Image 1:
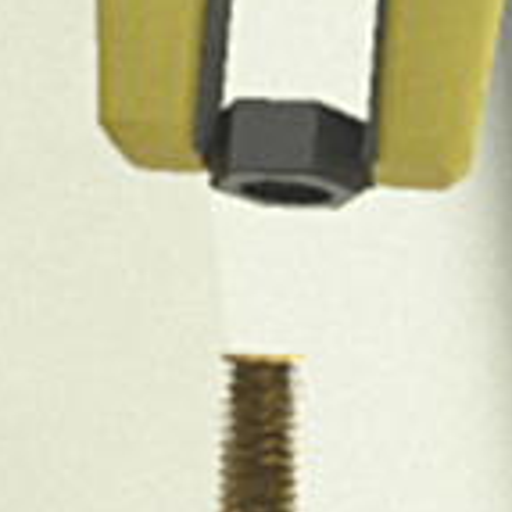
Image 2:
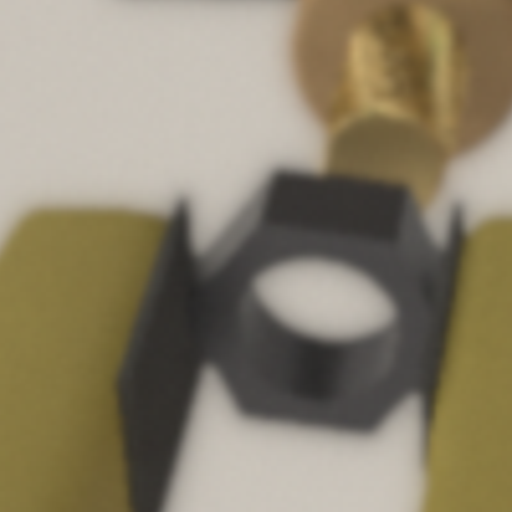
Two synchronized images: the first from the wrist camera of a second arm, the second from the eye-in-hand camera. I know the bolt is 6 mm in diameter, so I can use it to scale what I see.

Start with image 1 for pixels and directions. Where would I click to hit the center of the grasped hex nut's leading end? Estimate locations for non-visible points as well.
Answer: (286, 192)

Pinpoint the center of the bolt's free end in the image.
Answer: (262, 353)

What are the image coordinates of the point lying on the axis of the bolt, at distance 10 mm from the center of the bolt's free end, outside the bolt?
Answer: (267, 206)

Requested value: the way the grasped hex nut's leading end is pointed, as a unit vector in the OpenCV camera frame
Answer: [-0.07, 0.99, -0.12]

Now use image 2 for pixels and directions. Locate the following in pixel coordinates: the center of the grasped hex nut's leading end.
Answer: (332, 268)

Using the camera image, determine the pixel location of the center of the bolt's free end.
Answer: (382, 170)

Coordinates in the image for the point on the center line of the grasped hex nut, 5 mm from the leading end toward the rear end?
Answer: (317, 332)

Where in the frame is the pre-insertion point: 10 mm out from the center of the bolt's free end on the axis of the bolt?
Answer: (363, 252)

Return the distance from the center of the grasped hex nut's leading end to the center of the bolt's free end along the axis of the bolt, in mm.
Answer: 11 mm

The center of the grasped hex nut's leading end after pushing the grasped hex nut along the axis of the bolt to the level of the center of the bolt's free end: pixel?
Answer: (355, 177)

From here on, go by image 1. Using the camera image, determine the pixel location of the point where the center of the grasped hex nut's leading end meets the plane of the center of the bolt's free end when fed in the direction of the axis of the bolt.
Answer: (280, 354)

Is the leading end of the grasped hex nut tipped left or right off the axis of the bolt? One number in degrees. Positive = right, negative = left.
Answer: -3

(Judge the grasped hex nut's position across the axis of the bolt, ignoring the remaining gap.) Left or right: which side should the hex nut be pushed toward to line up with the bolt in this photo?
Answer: left

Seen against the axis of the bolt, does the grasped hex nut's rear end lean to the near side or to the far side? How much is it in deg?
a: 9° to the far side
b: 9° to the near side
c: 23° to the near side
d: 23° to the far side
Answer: a

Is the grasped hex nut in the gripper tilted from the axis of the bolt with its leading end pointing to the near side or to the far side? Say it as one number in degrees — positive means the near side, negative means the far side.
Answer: +9

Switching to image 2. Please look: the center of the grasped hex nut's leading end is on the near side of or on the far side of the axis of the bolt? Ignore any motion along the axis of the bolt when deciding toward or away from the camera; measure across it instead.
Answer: Far side

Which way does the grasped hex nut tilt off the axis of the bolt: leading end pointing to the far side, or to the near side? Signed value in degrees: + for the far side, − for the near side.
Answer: -9
